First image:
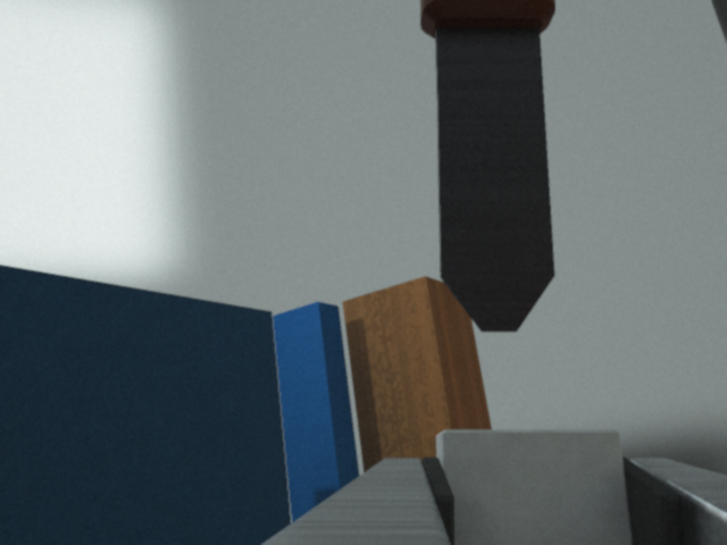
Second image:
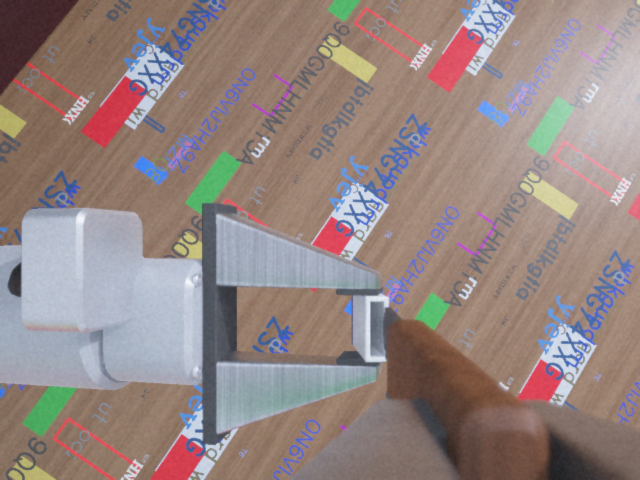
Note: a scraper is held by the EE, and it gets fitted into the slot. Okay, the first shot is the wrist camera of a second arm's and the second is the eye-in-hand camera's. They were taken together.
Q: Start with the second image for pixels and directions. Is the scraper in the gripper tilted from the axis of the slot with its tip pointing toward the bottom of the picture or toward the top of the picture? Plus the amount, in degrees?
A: 0.4° up

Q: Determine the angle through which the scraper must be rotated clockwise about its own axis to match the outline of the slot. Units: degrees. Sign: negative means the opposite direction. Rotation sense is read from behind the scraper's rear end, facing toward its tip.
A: 0.0

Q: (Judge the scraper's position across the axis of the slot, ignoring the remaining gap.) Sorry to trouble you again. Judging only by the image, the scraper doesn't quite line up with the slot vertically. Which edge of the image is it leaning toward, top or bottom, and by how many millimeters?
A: Top, 2.5 mm

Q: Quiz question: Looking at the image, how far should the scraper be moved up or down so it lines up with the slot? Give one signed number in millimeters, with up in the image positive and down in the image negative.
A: -2.5 mm

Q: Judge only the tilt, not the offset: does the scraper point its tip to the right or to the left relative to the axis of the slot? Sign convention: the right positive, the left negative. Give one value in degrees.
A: 5.0

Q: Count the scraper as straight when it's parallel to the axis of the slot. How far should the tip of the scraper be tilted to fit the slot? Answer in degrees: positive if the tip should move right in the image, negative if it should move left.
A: -5.0°
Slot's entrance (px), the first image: x=523, y=431
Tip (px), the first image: x=499, y=331
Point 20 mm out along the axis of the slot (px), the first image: x=513, y=290
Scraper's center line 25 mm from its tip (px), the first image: x=492, y=166
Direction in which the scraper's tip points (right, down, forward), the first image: [-0.01, 0.97, -0.22]
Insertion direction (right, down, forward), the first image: [0.00, 0.95, -0.31]
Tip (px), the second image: x=384, y=328
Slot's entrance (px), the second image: x=377, y=329
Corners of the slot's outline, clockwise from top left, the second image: x=370, y=301, x=384, y=301, x=384, y=357, x=370, y=357
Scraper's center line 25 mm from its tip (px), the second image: x=394, y=342
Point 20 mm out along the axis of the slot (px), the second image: x=389, y=339
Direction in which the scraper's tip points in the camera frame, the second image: [0.00, -0.01, 1.00]
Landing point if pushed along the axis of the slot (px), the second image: x=376, y=322
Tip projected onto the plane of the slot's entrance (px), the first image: x=505, y=431

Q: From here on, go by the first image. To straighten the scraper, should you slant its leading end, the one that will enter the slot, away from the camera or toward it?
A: toward

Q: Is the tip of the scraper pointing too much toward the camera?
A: No

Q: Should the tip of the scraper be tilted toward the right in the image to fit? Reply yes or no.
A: yes

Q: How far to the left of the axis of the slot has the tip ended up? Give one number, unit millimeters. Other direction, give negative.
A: 2.4

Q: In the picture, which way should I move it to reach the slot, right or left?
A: right
